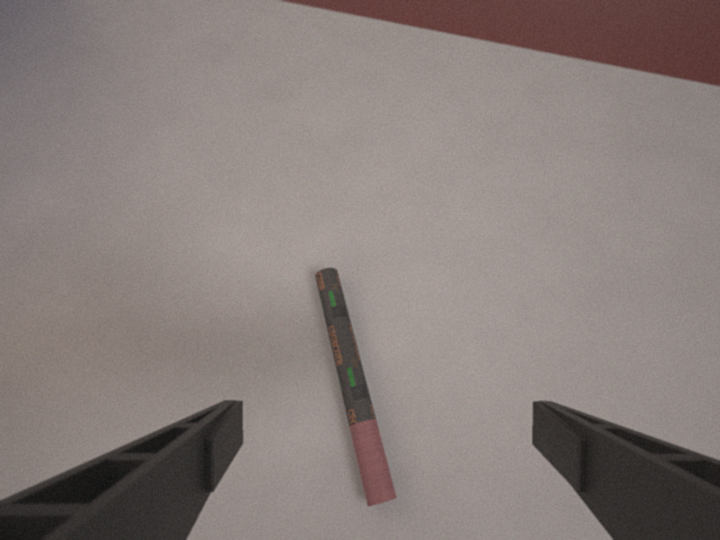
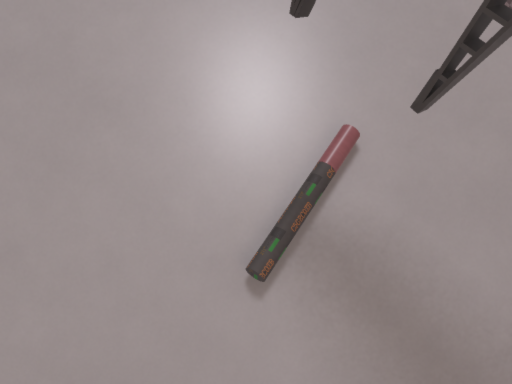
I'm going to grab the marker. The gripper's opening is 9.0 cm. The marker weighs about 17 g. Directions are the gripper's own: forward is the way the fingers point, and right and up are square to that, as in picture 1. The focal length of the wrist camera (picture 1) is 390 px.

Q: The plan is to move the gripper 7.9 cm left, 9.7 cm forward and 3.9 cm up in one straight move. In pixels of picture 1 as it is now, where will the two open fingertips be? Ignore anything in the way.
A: (151, 278) and (313, 278)

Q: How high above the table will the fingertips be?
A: 5.3 cm

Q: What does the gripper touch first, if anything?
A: Nothing
